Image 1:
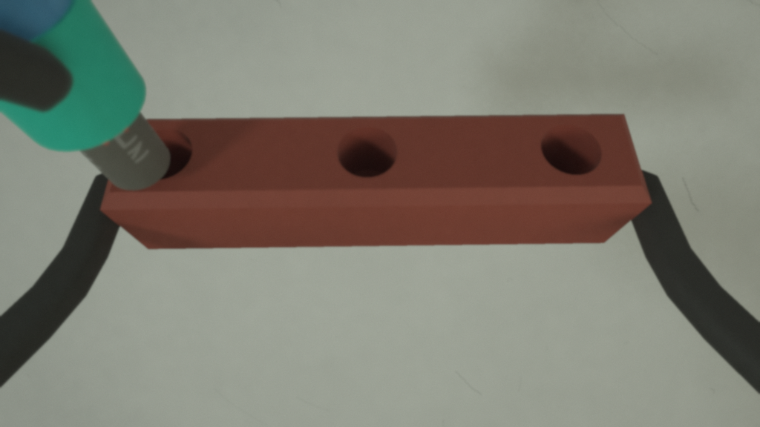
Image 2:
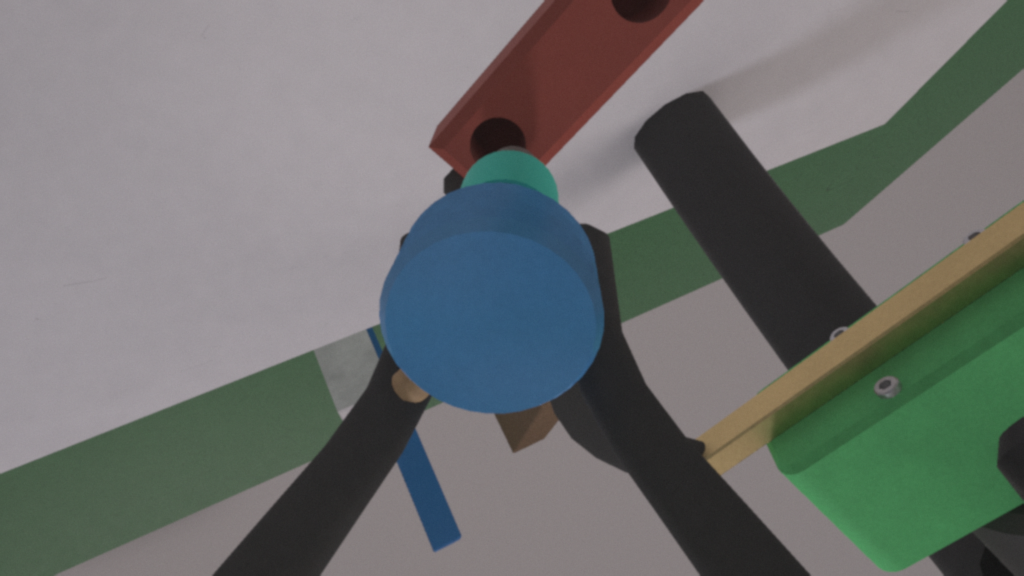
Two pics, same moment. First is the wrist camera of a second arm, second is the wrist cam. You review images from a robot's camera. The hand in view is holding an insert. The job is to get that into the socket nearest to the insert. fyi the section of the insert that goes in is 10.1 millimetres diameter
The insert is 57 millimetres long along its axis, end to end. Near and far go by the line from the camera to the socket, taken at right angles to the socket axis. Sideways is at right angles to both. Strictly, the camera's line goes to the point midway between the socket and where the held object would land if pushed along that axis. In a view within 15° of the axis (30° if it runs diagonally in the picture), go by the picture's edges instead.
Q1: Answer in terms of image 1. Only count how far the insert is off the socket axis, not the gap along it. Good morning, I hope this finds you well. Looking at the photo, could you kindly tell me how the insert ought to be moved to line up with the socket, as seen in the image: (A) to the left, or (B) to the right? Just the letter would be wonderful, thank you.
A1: B
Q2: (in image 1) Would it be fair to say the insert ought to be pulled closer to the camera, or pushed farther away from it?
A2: pushed
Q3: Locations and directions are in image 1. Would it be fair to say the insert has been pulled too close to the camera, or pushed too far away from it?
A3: pulled
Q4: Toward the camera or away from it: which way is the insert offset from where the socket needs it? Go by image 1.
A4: Toward
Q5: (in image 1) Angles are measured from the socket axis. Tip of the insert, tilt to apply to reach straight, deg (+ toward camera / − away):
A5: -3°
